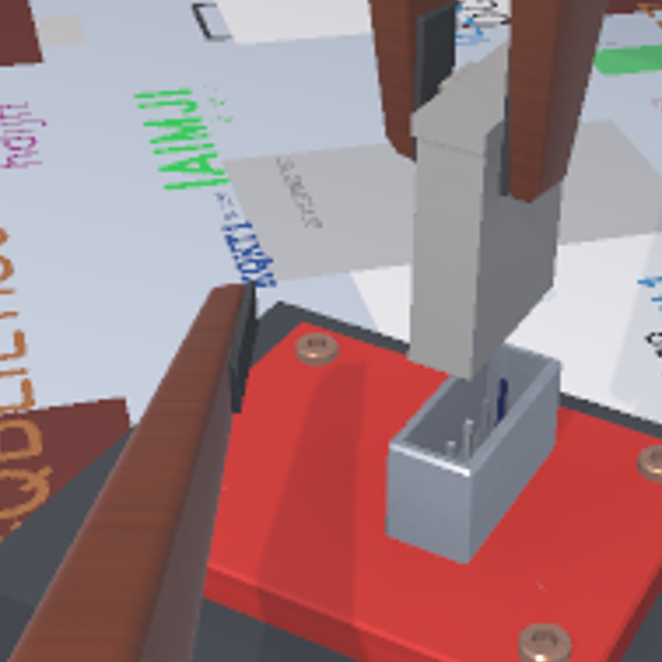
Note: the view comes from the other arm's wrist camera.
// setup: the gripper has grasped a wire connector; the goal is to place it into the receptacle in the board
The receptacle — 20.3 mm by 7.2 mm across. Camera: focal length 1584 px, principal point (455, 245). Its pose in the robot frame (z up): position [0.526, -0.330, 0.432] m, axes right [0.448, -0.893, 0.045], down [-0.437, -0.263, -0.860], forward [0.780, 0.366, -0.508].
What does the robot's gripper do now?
It's lined up and straight, so slide it straight in.
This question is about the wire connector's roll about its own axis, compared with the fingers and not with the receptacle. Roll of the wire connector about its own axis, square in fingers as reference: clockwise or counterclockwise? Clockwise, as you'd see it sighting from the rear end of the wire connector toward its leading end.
counterclockwise
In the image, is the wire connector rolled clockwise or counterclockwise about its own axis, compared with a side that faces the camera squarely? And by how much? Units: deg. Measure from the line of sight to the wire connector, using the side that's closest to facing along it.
clockwise, 24°
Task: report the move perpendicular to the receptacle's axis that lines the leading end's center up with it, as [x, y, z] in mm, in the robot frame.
[0.0, 0.0, 0.0]
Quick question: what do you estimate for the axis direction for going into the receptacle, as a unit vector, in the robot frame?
[0.00, 0.00, -1.00]
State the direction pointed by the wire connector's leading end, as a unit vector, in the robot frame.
[0.00, 0.00, -1.00]
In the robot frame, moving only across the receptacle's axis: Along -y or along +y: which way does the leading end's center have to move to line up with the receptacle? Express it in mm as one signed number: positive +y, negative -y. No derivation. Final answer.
0.0
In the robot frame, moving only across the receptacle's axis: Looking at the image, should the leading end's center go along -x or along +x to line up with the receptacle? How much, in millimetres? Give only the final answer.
0.0 mm
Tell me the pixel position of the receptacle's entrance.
(478, 399)
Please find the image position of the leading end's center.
(483, 323)
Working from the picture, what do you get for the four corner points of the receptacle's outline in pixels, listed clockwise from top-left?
(489, 342), (549, 361), (466, 463), (402, 440)
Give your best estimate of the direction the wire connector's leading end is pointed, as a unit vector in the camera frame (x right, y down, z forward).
[-0.05, 0.86, 0.51]
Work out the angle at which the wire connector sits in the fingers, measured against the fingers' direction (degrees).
0°
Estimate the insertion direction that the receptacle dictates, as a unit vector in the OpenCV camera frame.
[-0.04, 0.86, 0.51]
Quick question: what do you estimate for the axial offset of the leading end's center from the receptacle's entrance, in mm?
9.5 mm
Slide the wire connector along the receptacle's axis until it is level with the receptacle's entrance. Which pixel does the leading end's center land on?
(478, 399)
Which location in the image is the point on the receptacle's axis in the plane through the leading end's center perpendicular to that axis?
(483, 323)
